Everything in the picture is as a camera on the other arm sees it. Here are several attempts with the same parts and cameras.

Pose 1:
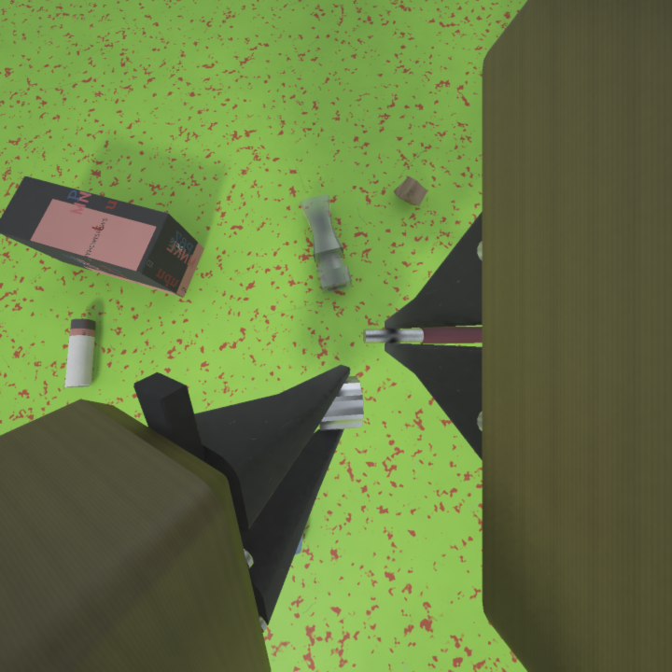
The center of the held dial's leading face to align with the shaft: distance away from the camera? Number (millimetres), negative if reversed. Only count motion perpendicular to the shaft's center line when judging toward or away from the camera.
-9

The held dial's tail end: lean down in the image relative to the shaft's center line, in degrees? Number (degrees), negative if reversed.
+1.7

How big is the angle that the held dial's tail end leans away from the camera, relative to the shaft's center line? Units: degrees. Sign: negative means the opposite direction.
+0.9

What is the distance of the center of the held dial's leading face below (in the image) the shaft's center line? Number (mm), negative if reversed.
+33
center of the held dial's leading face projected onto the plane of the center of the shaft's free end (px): [363, 401]

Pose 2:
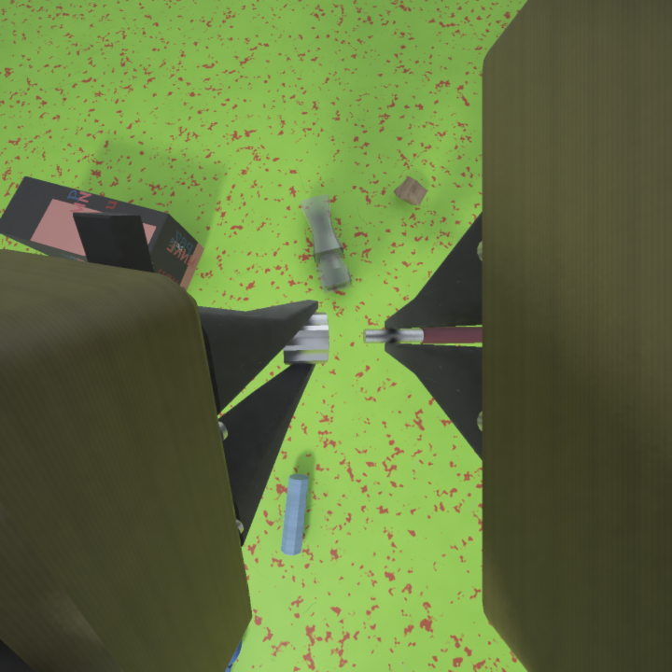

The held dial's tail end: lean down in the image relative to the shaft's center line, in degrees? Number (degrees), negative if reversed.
+0.5

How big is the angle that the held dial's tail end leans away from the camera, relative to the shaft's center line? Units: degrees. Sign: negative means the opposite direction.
-1.1

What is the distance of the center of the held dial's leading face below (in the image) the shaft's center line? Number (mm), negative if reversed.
0
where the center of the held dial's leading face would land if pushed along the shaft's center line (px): [362, 337]

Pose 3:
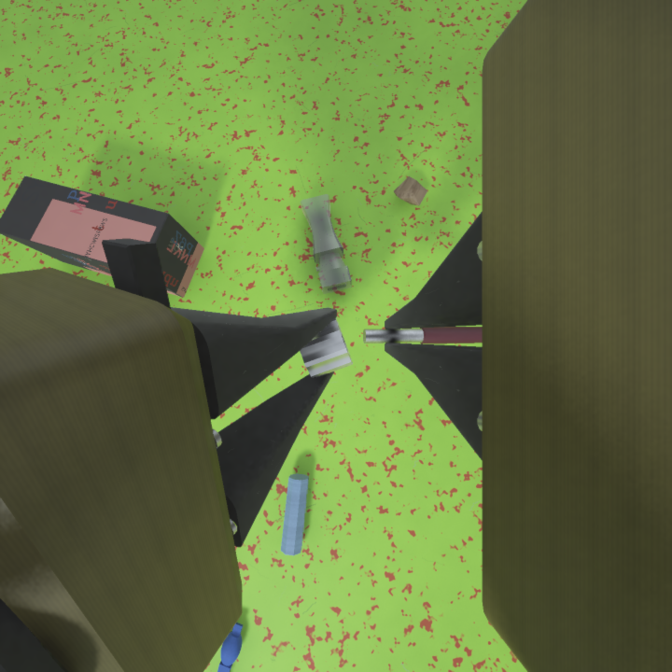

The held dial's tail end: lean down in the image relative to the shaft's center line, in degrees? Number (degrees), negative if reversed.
+19.4

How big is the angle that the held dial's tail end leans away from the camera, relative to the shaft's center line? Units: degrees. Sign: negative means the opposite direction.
+9.9

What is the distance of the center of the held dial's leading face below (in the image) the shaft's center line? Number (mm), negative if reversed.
+2
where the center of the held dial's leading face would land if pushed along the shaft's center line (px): [363, 340]

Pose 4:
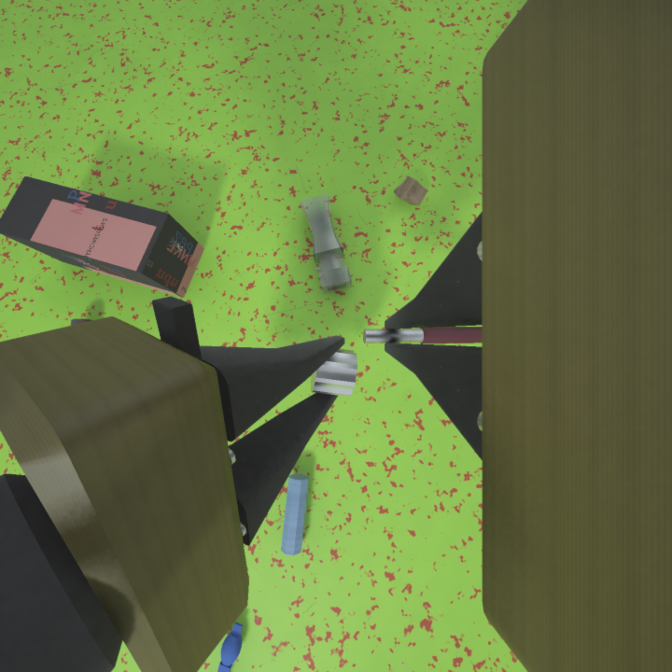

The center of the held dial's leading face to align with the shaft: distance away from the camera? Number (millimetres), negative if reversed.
-21

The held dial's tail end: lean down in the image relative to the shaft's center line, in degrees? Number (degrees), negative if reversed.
-9.0

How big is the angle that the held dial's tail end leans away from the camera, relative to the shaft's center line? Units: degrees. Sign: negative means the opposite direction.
-3.0

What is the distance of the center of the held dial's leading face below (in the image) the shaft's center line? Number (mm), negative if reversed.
+20
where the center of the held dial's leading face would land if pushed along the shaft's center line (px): [357, 373]

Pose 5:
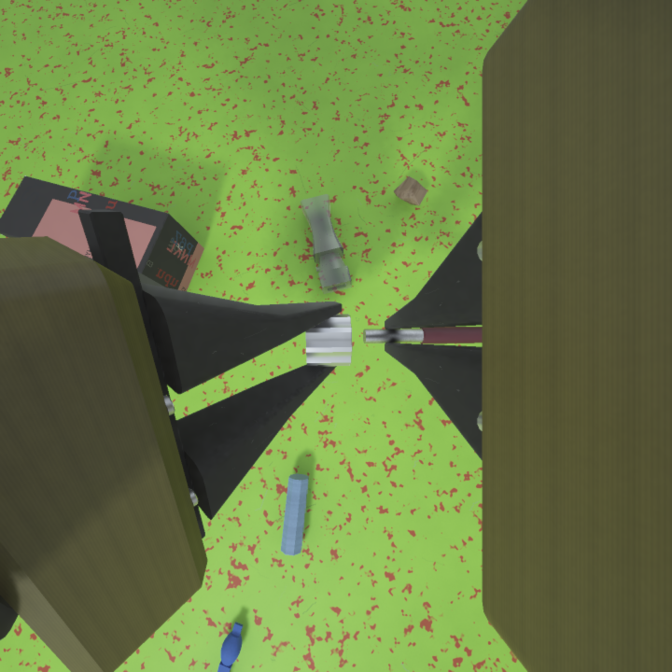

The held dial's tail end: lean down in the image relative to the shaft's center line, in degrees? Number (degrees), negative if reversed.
0.0

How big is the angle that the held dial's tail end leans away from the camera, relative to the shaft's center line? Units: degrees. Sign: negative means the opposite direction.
+4.8

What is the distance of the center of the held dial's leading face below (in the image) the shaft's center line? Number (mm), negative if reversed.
+2
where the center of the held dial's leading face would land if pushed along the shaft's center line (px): [364, 339]

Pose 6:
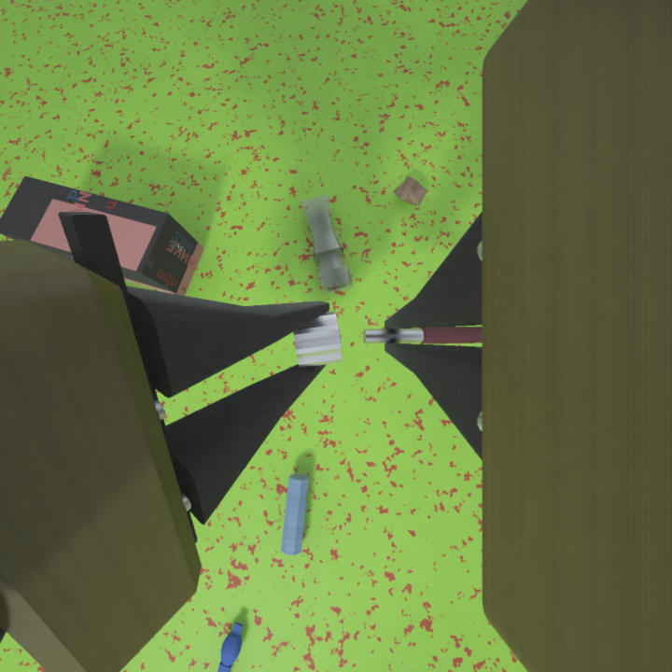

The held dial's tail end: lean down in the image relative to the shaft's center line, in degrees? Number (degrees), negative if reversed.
+7.1

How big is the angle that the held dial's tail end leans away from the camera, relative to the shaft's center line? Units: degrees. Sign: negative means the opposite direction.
+2.8

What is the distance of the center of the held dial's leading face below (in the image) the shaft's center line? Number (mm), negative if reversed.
0
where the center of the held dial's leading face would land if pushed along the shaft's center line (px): [363, 336]

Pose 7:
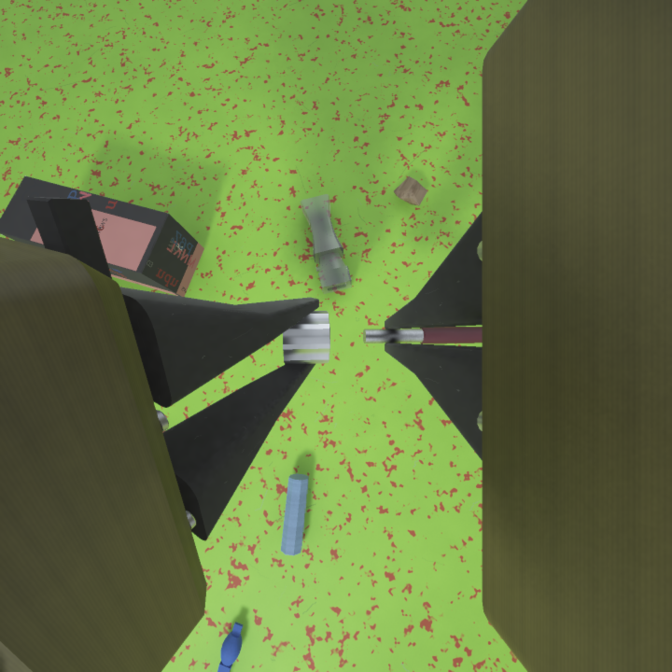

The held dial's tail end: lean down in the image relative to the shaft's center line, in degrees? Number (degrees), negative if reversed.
0.0

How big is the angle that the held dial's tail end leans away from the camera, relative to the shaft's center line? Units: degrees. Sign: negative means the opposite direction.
0.0

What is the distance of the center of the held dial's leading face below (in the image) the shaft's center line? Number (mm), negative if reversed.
0
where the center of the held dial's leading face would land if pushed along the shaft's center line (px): [364, 336]

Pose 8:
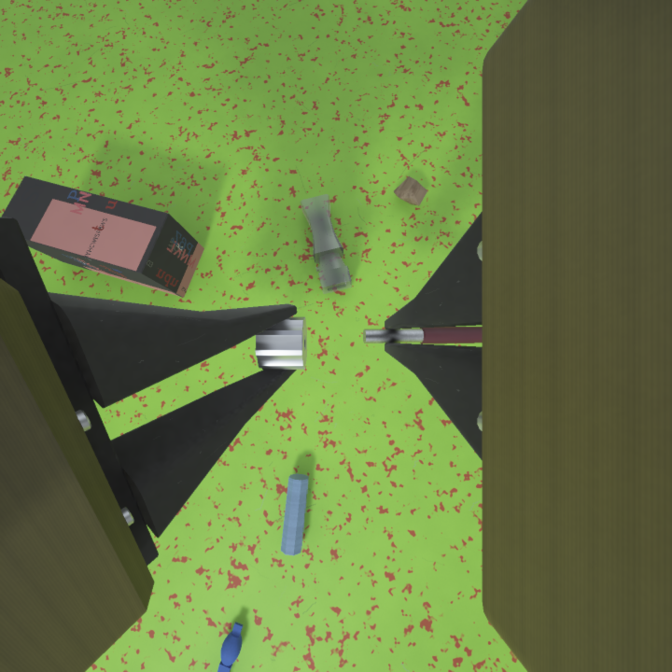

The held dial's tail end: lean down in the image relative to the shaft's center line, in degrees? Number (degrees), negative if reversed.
-0.9

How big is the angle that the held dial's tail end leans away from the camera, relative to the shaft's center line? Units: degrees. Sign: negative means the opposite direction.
+6.1

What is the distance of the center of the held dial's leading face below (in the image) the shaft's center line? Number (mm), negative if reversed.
+3
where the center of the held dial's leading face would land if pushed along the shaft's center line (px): [363, 342]
